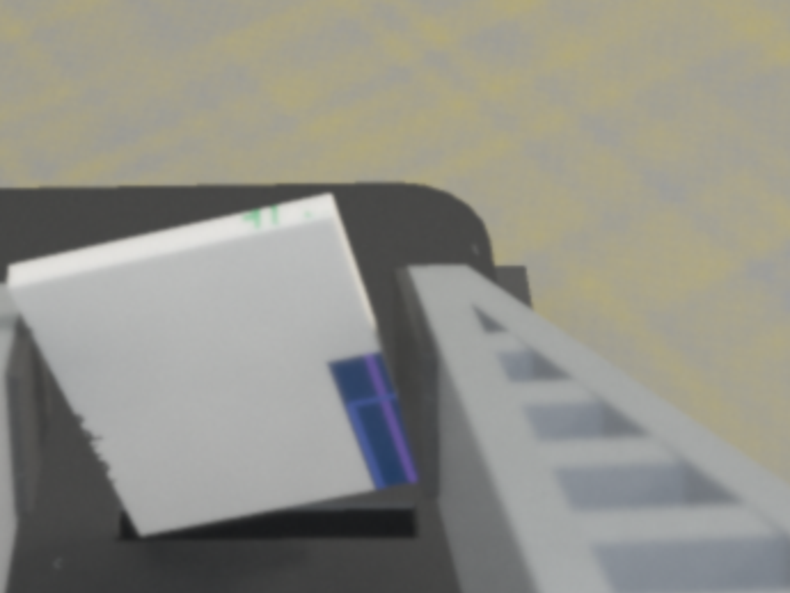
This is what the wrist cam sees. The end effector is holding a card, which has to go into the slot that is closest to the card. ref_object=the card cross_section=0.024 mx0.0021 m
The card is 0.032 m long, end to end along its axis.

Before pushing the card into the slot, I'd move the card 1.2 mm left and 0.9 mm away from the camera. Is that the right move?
Not yet. Swing the card's tail end 14.3° right, pivoting on its lower end. Turn it 2.3° clockwise, as seen from its tail end. Then make that move, and slide it straight in.
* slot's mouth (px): (266, 521)
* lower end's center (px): (280, 498)
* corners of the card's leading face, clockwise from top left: (141, 515), (422, 459), (425, 480), (141, 536)
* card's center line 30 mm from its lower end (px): (175, 258)
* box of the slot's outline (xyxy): [118, 505, 415, 537]
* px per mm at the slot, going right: 11.9
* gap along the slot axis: 4.4 mm
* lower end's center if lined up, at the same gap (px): (265, 489)
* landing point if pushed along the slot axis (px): (281, 530)
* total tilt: 14.3°
